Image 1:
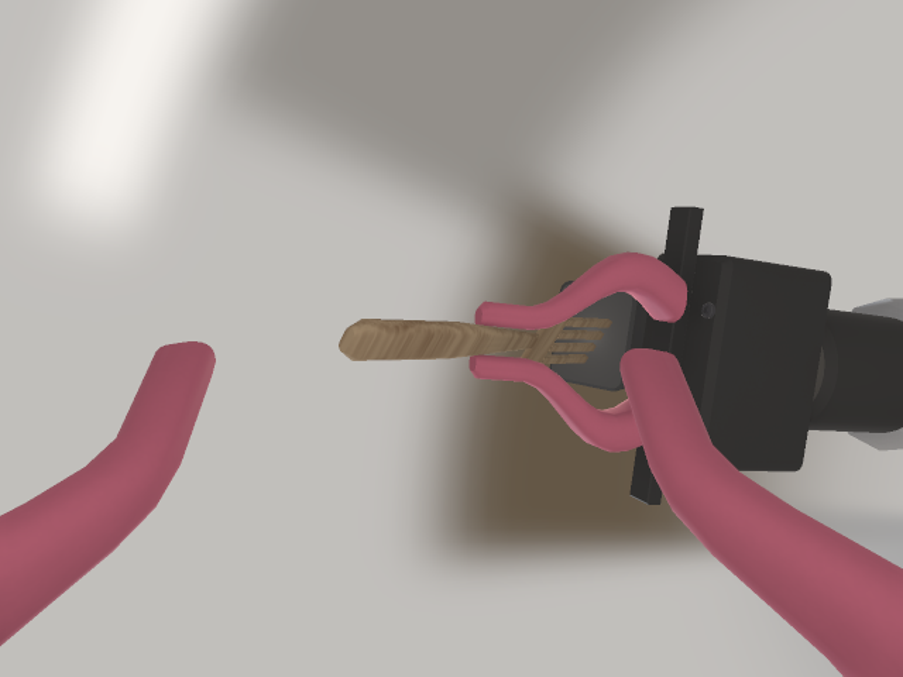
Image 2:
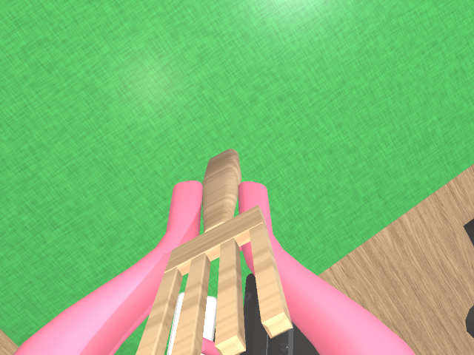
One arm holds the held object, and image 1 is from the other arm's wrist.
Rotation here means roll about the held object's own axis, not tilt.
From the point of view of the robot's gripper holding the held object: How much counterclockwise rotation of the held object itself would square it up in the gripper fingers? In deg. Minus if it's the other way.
-30

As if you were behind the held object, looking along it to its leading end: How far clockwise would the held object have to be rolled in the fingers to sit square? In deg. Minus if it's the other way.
30

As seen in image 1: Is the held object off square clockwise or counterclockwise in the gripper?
clockwise

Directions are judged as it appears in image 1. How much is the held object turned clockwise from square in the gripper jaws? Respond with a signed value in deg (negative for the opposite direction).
30
